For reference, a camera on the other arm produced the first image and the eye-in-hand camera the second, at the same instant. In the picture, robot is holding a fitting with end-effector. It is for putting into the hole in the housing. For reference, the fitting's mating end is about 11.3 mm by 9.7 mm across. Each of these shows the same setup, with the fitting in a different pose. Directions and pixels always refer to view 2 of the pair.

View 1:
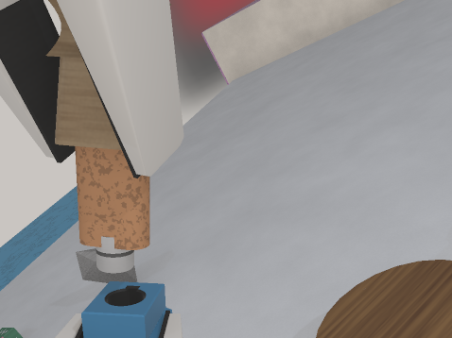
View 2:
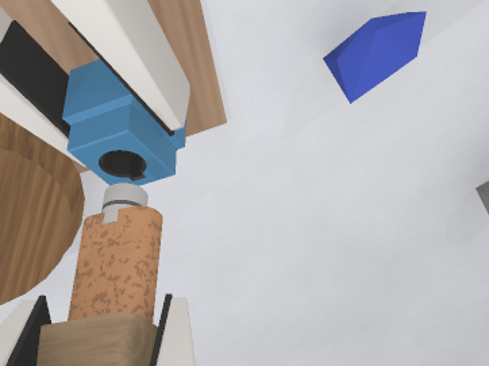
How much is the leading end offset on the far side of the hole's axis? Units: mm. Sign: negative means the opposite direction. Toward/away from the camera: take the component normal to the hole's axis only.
-1.3
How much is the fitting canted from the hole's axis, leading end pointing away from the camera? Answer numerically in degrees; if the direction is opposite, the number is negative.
-2
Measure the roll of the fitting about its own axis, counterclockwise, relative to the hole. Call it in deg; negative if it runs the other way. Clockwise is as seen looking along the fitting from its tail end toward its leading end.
-2
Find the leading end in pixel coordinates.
(126, 193)

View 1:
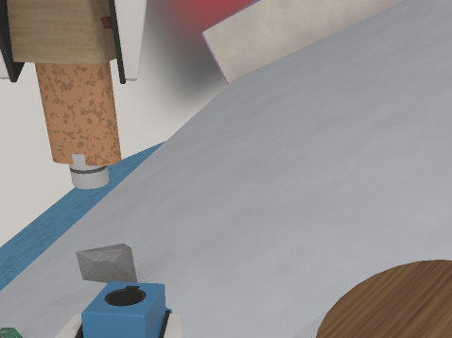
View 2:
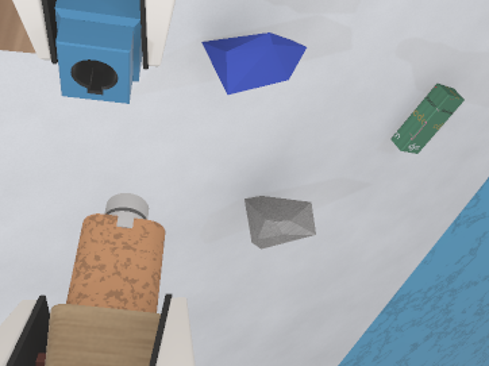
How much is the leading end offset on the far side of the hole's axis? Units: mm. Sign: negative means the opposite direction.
9.1
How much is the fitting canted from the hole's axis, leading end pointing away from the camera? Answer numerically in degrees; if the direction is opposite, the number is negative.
9
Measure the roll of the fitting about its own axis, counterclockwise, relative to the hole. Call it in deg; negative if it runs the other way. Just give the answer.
-3
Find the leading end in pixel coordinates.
(127, 206)

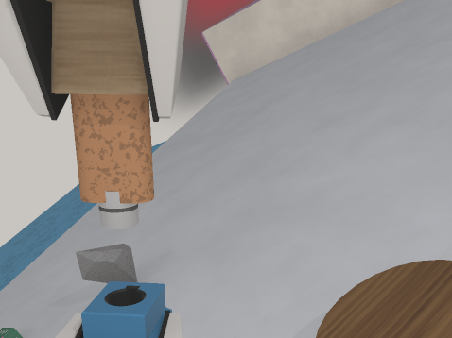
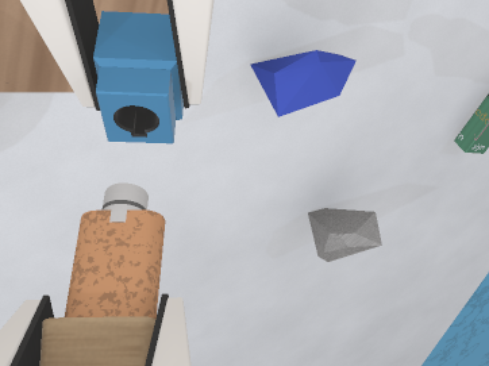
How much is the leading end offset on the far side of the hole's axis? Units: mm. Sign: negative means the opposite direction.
0.1
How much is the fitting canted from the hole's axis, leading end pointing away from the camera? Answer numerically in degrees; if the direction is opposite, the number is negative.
0
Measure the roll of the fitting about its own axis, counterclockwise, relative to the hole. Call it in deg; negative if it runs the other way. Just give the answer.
5
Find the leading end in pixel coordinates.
(127, 193)

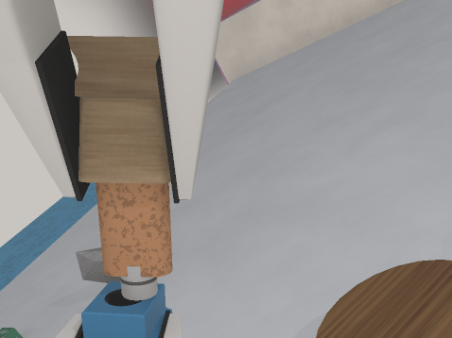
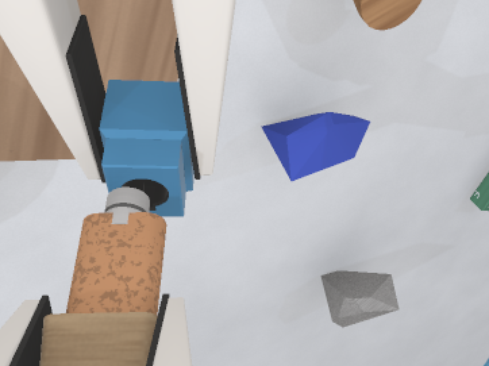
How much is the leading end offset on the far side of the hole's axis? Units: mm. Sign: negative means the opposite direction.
2.1
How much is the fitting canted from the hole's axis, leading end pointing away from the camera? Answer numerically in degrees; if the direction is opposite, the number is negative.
0
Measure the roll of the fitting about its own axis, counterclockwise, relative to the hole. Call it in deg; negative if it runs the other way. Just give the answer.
4
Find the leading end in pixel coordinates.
(128, 199)

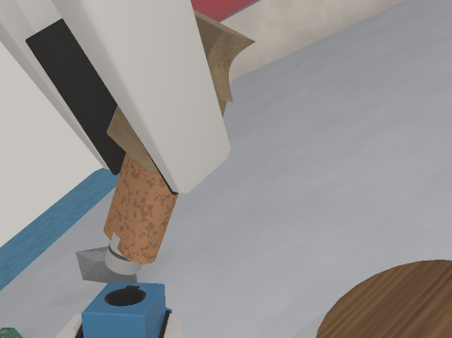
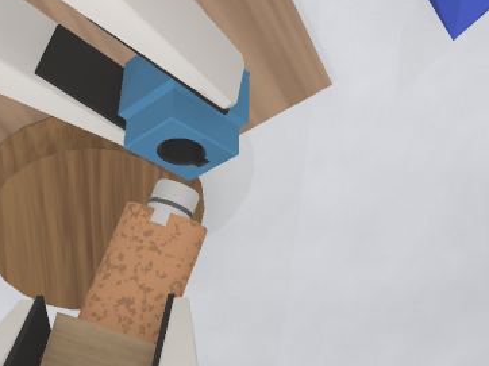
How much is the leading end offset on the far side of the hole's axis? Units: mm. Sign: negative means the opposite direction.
-0.1
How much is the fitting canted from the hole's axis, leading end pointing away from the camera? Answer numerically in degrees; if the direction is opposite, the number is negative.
-14
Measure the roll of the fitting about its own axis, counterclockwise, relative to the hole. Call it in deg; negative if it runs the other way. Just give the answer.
-42
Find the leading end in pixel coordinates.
(178, 188)
